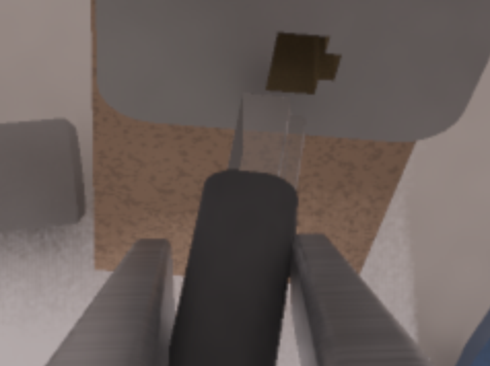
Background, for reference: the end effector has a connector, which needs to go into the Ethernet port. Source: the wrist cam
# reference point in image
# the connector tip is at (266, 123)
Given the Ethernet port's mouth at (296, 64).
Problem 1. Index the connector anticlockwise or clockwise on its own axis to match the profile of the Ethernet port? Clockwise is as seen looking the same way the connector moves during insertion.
Clockwise
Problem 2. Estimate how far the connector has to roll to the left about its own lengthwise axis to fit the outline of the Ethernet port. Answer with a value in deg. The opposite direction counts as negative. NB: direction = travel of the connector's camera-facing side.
-7
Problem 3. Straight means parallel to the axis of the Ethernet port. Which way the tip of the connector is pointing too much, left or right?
It points too much to the right.
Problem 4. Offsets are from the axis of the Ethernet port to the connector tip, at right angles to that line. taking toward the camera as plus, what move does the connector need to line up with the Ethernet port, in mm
+7.6 mm
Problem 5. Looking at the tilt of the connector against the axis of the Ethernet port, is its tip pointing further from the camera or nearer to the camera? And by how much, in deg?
Further, 5°
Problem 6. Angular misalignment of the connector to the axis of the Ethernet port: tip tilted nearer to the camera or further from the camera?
Further
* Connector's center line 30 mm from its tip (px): (234, 299)
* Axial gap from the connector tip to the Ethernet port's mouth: 4.1 mm
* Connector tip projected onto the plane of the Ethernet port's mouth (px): (266, 100)
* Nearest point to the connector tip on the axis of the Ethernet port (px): (297, 87)
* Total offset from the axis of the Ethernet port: 8.7 mm
